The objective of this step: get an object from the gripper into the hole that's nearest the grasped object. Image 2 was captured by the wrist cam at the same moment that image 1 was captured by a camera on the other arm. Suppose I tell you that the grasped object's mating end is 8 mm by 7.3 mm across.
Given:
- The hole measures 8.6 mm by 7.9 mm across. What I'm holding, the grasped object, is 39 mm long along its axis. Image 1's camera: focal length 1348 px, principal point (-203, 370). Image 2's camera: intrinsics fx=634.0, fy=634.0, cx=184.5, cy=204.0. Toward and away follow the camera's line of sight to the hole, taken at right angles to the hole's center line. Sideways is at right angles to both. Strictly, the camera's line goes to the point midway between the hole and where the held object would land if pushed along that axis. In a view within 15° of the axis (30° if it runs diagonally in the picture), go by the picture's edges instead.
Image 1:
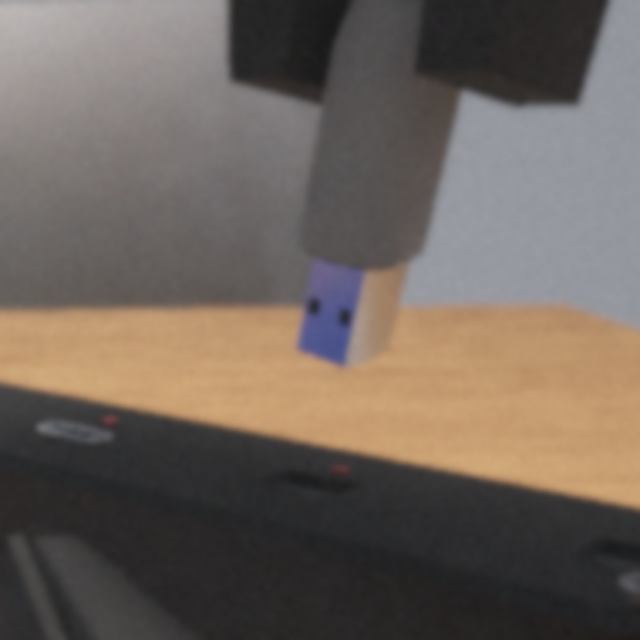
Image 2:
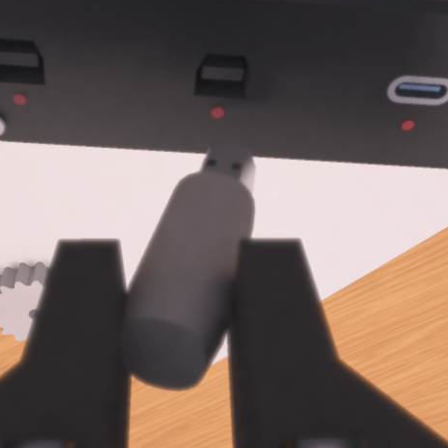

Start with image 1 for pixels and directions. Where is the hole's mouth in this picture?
(304, 483)

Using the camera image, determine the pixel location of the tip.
(336, 349)

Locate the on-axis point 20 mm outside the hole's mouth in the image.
(312, 297)

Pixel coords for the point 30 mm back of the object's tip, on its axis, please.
(395, 77)

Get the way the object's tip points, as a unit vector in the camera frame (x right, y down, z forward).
[0.00, 0.88, 0.48]

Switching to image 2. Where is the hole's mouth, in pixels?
(222, 76)

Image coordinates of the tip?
(229, 166)

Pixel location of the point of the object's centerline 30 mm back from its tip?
(182, 299)

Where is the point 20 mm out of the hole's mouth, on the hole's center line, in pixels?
(230, 158)

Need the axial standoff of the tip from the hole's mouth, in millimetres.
13.5 mm

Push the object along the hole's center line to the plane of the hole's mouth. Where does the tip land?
(224, 113)

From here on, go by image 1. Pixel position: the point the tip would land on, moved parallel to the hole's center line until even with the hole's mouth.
(331, 469)

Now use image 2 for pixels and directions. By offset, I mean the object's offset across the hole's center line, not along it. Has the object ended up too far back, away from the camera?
Yes

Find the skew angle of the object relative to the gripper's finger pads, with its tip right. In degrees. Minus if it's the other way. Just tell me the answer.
14.1

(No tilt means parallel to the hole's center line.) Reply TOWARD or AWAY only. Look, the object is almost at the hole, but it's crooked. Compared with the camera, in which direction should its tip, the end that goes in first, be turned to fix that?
TOWARD

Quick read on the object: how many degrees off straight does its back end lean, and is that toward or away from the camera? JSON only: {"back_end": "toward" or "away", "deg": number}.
{"back_end": "toward", "deg": 11.9}

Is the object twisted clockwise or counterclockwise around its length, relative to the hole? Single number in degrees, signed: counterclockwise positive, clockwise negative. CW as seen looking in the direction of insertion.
4.9
